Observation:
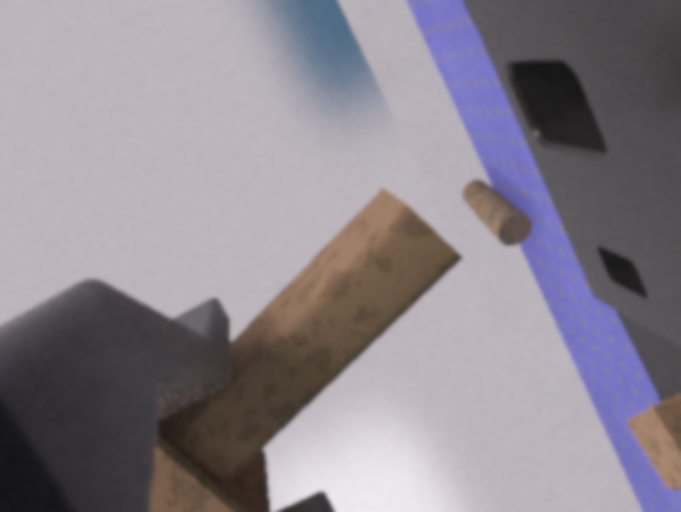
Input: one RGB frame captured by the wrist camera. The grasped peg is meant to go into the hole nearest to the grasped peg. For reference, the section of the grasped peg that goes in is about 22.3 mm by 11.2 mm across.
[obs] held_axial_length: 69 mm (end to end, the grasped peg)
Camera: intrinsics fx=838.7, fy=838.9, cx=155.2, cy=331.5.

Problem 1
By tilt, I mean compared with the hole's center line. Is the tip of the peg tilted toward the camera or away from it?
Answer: toward

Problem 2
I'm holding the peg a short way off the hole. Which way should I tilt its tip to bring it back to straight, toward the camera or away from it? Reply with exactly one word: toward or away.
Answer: away

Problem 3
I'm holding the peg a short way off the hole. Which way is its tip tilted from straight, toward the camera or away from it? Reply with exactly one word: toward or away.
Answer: toward

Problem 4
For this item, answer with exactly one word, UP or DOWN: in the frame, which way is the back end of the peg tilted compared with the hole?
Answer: DOWN

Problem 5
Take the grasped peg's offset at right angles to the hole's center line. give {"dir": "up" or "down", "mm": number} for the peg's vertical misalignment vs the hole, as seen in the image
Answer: {"dir": "down", "mm": 5.6}

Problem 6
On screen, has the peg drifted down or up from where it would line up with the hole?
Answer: Down
